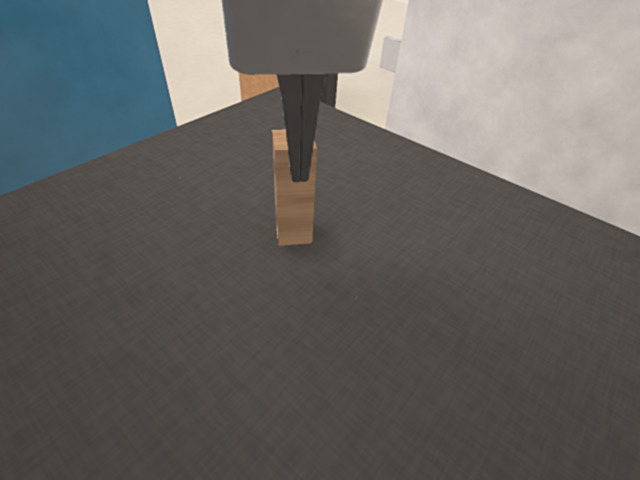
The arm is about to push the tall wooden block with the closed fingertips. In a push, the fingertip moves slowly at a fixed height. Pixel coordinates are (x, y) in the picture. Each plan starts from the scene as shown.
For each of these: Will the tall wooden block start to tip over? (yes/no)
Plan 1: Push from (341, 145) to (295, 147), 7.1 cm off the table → yes
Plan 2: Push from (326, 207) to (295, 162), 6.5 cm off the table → yes
